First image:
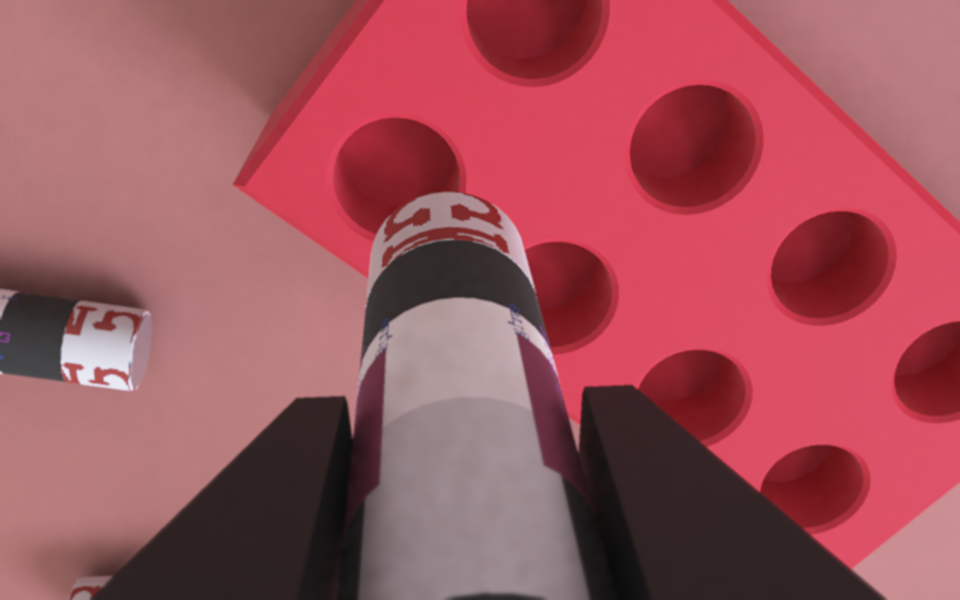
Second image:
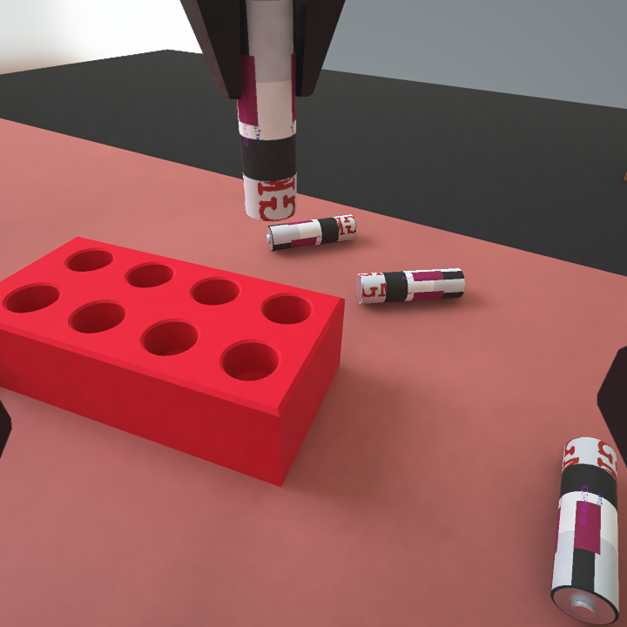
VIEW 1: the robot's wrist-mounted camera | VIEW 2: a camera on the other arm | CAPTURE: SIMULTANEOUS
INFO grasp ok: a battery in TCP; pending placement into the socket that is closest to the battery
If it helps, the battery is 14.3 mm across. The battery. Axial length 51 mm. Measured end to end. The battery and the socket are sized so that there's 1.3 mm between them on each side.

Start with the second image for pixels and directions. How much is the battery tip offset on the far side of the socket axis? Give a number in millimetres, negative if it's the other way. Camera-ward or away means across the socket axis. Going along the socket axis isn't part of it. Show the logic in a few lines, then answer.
The second image: tip at (271, 211), socket at (287, 307)
The first image: tip at (447, 262), socket at (396, 181)
Let g be the gap along the axis, d the offset away from the second image's camera, and s the offset to the right in the second image
s ≈ -4.4 mm
In the second image it looks 27.2 mm out along the axis: 0.81 g + 0.59 d + 0.01 s = 27.2
In the first image it looks 6.9 mm out along the axis: 0.33 g + 0.93 d - 0.13 s = 6.9
Solving: g = 38.7 mm, d = -6.9 mm
Answer: -6.9
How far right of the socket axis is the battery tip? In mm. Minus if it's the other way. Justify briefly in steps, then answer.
Tip at (271, 211), socket at (287, 307)
Gap along the axis ≈ 39.1 mm
Pushed straight in, it lands at (274, 320)
Its miss has a component of 13.0 px left
Scale that way ≈ 2.96 px/mm
Offset = 13.0 / 2.96 = 4.4 mm
Answer: -4.4
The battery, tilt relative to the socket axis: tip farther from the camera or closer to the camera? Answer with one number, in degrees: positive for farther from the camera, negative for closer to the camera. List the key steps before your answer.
Tip at (271, 211)
30 mm back along its center line: (266, 96)
If it were straight, that would be at (268, 95)
The difference has a component of 0.1 px closer to the camera
At about 0.93 px/mm, that's 0.1 / 0.93 = 0.1 mm
Its back end leans asin(0.1 / 30) = 0° that way
Answer: 0
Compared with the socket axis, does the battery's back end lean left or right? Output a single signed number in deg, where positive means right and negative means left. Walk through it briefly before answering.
Tip at (271, 211)
30 mm back along its center line: (266, 96)
If it were straight, that would be at (268, 95)
The difference has a component of 1.9 px left
At about 4.14 px/mm, that's 1.9 / 4.14 = 0.5 mm
Its back end leans asin(0.5 / 30) = 1° that way, so its tip points right
Answer: -1
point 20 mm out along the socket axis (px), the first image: (391, 240)
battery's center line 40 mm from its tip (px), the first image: (472, 563)
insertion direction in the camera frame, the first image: [-0.05, -0.45, 0.89]
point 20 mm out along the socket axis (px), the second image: (287, 257)
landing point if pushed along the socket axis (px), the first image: (442, 138)
